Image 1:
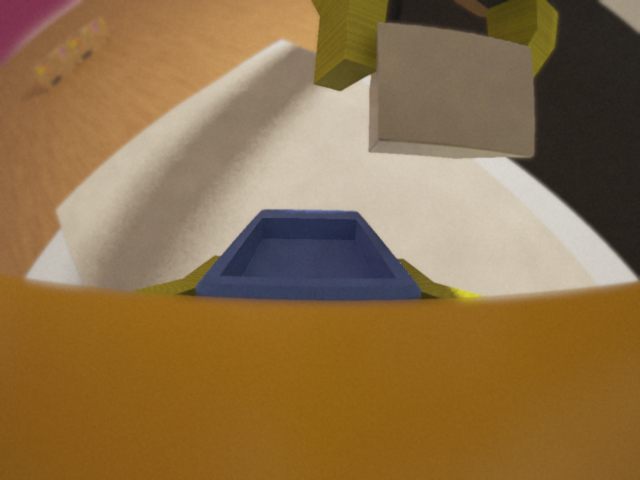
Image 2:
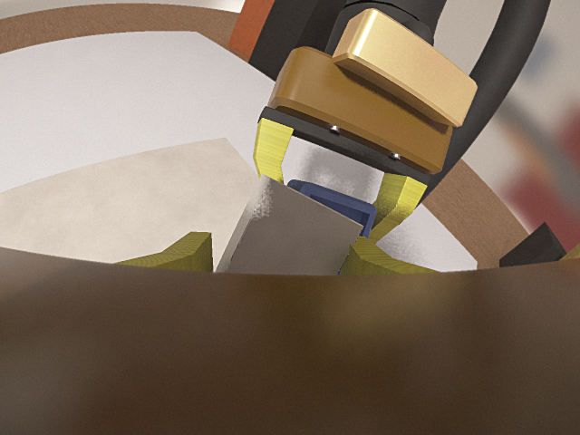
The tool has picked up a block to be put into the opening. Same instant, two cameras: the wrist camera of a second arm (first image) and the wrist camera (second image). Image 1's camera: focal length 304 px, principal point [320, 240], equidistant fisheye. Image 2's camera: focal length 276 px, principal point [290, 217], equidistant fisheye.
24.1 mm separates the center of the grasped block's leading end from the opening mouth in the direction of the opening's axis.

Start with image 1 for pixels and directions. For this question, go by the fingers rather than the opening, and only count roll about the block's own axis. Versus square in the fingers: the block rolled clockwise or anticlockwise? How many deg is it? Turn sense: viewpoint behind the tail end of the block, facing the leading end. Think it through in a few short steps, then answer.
Across its leading end, its midline runs from [372, 148] to [483, 158]
Square in the fingers, that would run from [380, 147] to [470, 157]
So it's rolled about 26° clockwise
=> Clockwise, 26°
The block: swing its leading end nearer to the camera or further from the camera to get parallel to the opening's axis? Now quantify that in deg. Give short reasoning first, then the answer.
Leading end at [430, 152]
20 mm back along its center line: [431, 79]
If it were straight, that would be at [432, 79]
The difference has a component of 0.6 px further from the camera
At about 1.13 px/mm, that's 0.6 / 1.13 = 0.5 mm
Its tail end leans asin(0.5 / 20) = 1° that way, so its leading end points nearer to the camera
=> Further, 1°
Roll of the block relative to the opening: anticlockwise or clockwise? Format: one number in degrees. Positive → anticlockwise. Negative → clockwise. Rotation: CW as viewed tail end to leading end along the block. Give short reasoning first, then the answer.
Across its leading end, its midline runs from [372, 148] to [483, 158]
Matched to the opening, that would run from [374, 148] to [479, 158]
So it's rolled about 9° clockwise
=> -9
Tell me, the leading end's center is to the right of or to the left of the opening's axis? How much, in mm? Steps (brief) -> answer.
Leading end at [430, 152], opening at [308, 238]
Gap along the axis ≈ 24.1 mm
Pushed straight in, it lands at [423, 241]
Its miss has a component of 115.3 px to the right
Scale that way ≈ 3.75 px/mm
Offset = 115.3 / 3.75 = 30.7 mm
=> Right, 30.7 mm
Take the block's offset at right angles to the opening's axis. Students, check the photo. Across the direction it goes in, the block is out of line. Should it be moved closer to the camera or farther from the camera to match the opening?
Closer
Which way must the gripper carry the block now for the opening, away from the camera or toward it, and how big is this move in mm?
Toward the camera, 6.0 mm.
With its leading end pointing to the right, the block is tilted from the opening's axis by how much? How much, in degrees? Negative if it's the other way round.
1
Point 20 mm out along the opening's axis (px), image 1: [310, 161]
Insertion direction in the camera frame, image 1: [-0.03, 0.96, 0.27]
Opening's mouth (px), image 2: [323, 255]
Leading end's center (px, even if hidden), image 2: [269, 255]
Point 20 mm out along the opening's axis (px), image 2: [338, 270]
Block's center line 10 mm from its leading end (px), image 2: [273, 265]
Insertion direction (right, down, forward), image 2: [-0.20, -0.18, 0.96]
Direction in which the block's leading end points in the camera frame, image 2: [-0.20, -0.21, 0.96]
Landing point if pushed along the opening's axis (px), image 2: [262, 239]
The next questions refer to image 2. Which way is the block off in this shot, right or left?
It's off to the left.
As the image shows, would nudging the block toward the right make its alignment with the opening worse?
No
